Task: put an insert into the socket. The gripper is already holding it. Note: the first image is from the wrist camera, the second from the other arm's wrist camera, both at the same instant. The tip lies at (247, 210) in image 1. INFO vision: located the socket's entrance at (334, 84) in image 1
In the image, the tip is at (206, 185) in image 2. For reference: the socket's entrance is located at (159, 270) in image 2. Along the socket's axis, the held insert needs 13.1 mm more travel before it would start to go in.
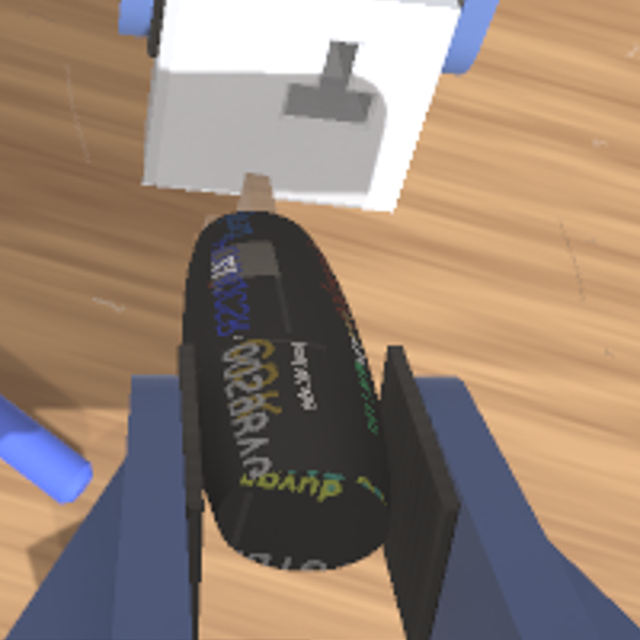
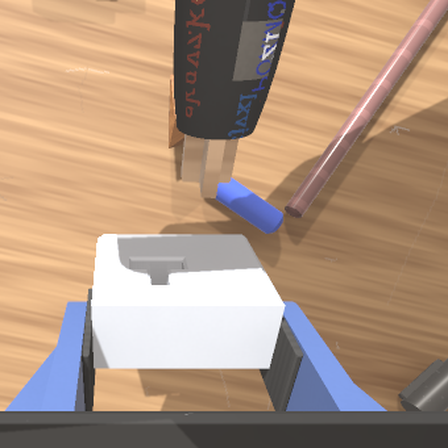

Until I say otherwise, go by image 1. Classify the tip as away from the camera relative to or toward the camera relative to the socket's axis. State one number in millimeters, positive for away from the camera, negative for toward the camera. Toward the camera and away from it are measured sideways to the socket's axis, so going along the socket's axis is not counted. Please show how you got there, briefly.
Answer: Image 1: tip at (247, 210), socket at (334, 84)
Image 2: tip at (206, 185), socket at (159, 270)
Let g be the gap along the axis, d the offset away from image 1's camera, and s the offset to the right in image 1
s ≈ -12.0 mm
In image 1 it looks 11.6 mm out along the axis: 0.5 g + 0.86 d + 0.08 s = 11.6
In image 2 it looks 16.8 mm out along the axis: 0.88 g + 0.43 d - 0.19 s = 16.8
Solving: g = 13.1 mm, d = 7.0 mm
Answer: 7.0

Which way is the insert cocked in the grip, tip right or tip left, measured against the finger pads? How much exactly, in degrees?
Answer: 0 degrees

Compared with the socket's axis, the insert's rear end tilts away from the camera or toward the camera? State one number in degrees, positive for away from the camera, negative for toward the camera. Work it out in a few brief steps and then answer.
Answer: If it were straight, the insert would be seen about 36° from end-on
It's seen about 25° from end-on
Its rear end leans 36 - 25 = 11° toward the camera, so its tip points away from the camera
Answer: -11

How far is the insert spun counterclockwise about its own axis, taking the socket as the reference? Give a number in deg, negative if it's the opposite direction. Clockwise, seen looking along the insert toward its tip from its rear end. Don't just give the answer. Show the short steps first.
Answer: Across its tip, its midline runs from (210, 203) to (285, 216)
Matched to the socket, that would run from (209, 206) to (285, 214)
So it's rolled about 3° clockwise
Answer: -3

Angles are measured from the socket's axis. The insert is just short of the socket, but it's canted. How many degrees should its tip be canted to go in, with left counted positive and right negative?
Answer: -4°

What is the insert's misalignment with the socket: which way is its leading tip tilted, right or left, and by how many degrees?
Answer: Left, 4 degrees
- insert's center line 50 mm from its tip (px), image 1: (295, 475)
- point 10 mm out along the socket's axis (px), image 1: (343, 129)
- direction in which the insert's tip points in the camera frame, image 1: [-0.01, -0.58, 0.81]
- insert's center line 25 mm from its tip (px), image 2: (228, 38)
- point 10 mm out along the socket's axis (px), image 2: (161, 221)
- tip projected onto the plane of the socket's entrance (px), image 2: (199, 247)
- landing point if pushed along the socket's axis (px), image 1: (243, 148)
